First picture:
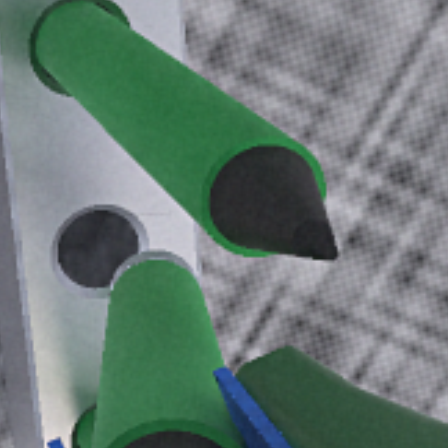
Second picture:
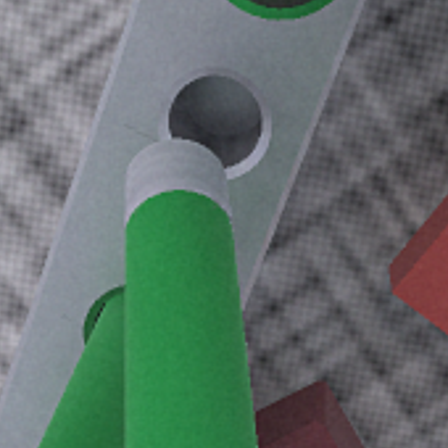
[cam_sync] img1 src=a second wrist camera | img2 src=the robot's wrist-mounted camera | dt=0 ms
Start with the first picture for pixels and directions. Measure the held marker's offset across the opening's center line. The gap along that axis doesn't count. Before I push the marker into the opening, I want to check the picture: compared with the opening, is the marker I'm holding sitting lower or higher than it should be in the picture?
higher
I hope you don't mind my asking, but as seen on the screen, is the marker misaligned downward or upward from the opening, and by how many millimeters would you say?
Upward, 2.7 mm
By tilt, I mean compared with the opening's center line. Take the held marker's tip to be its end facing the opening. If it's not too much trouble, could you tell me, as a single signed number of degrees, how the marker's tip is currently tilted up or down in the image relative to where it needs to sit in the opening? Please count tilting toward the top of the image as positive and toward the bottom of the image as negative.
-10°
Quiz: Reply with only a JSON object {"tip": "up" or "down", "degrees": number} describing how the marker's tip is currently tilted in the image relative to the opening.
{"tip": "down", "degrees": 10}
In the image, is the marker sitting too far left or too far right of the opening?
Right
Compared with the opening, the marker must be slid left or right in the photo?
Left
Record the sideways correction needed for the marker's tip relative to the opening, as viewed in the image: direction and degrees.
Left, 14°
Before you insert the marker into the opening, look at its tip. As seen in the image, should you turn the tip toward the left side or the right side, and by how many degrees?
The left side, 14 degrees
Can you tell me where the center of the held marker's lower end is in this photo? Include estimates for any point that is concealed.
(154, 292)
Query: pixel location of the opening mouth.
(100, 252)
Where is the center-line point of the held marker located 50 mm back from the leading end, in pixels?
(160, 350)
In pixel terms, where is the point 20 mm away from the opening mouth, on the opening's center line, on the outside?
(128, 291)
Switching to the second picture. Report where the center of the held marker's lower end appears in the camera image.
(175, 180)
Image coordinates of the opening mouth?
(214, 124)
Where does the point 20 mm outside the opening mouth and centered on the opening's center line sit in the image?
(203, 154)
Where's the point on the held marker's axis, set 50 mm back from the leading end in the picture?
(190, 433)
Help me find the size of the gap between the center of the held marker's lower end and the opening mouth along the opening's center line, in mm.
28.5 mm
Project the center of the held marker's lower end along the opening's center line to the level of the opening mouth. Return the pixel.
(195, 135)
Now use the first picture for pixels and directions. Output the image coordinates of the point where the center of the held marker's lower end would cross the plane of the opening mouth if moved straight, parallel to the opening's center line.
(111, 236)
